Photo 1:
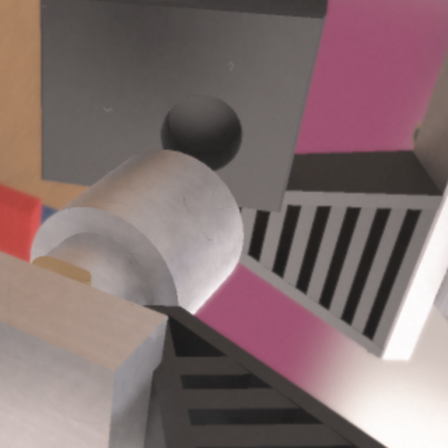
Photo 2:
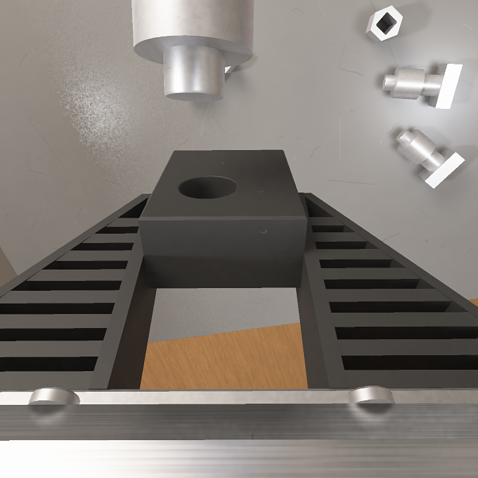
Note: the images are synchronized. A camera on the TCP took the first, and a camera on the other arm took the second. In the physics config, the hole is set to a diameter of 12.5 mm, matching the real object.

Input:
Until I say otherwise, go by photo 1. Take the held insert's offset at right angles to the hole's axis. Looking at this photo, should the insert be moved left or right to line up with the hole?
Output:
It should be moved left.
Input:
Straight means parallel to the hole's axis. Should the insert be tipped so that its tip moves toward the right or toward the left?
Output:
Its tip should move toward the left.
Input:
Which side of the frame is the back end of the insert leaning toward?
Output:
Left
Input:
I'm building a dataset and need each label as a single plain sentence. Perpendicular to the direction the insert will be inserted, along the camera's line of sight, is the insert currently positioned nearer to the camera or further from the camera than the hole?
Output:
It is positioned further from the camera.
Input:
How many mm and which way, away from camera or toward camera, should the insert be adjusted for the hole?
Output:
1.0 mm toward the camera.
